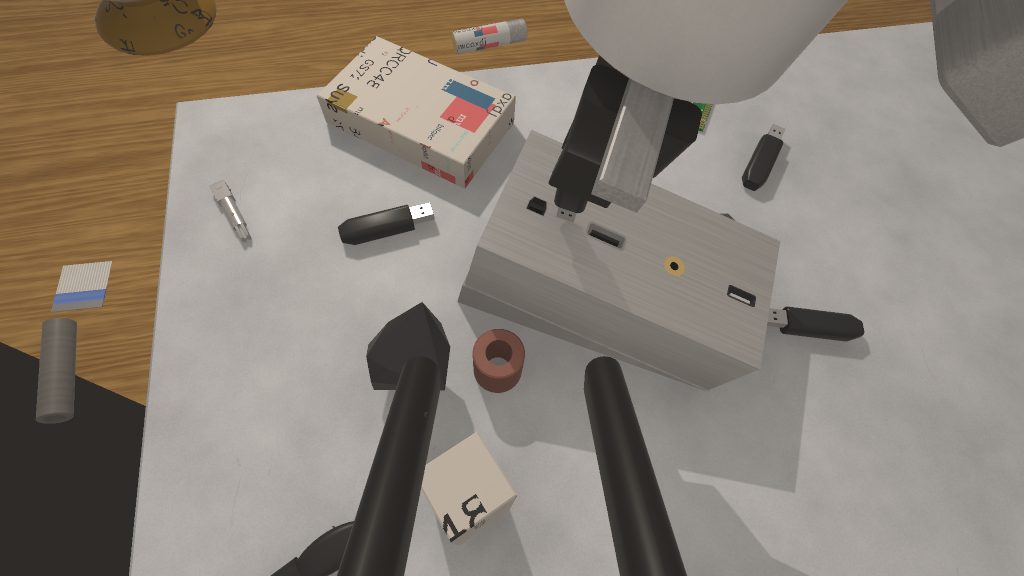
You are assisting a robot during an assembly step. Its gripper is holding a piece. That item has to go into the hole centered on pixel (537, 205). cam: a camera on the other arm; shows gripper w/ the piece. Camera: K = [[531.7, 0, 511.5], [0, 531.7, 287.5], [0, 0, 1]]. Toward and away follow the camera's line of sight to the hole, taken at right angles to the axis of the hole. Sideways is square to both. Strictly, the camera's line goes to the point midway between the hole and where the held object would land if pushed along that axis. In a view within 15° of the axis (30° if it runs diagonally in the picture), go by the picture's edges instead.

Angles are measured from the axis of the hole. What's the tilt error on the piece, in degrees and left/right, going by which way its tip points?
7° right

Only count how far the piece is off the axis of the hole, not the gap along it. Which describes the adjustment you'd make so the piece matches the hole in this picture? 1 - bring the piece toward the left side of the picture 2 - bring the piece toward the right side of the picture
1

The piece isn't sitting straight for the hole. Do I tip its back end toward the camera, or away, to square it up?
Away

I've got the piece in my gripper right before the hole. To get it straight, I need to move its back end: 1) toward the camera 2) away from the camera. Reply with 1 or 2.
2
